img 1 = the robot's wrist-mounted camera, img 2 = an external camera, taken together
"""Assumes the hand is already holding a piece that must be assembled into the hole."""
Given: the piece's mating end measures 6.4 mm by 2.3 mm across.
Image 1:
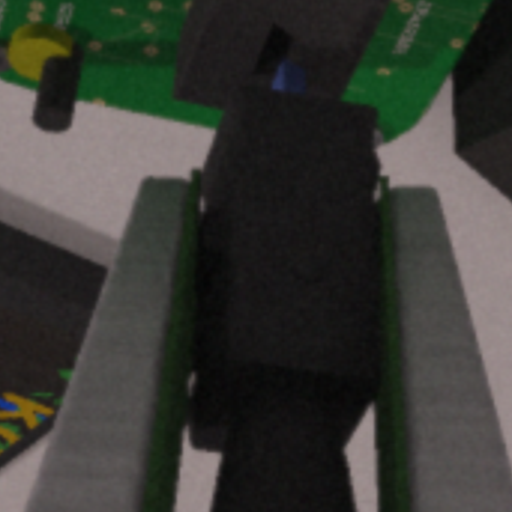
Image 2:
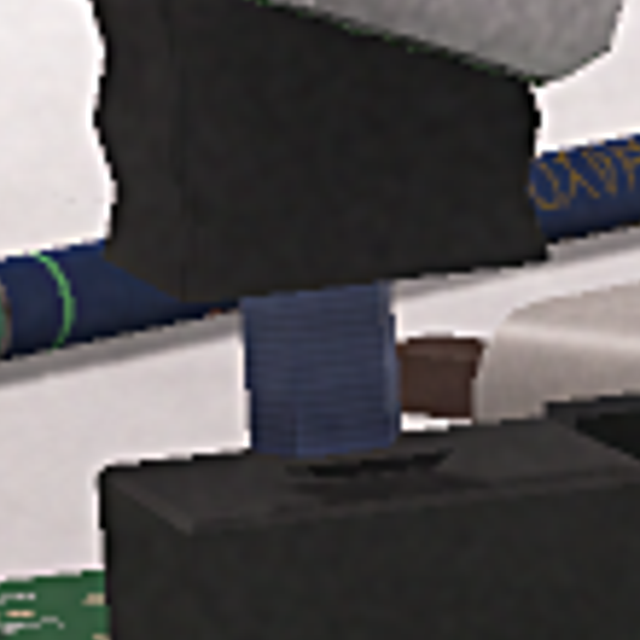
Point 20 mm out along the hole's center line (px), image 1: (265, 237)
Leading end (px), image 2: (335, 447)
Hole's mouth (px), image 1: (277, 53)
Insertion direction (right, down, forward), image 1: [0.03, -0.69, 0.73]

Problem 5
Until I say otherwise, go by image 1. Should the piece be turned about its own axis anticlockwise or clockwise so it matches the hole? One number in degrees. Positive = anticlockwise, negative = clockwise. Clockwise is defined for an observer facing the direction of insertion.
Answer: -2
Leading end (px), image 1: (287, 81)

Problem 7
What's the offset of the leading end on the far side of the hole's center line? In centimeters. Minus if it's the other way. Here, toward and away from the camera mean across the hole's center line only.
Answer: 0.23

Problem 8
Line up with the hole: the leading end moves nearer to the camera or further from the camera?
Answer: Nearer
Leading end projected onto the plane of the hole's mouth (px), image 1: (287, 71)

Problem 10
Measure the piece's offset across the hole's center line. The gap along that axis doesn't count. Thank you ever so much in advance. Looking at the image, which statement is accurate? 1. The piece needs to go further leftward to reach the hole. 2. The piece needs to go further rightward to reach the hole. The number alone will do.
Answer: 1
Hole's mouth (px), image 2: (375, 466)
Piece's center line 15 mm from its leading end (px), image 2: (310, 76)

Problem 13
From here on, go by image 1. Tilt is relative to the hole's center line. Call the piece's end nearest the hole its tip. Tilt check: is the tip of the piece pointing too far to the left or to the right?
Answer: left

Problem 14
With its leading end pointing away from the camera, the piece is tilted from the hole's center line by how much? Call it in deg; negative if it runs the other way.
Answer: -1
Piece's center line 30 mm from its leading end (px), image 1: (284, 379)
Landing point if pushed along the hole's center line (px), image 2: (337, 477)
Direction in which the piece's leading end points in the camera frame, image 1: [-0.01, -0.70, 0.72]

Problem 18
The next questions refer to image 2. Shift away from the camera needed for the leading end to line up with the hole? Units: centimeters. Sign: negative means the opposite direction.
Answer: 0.20
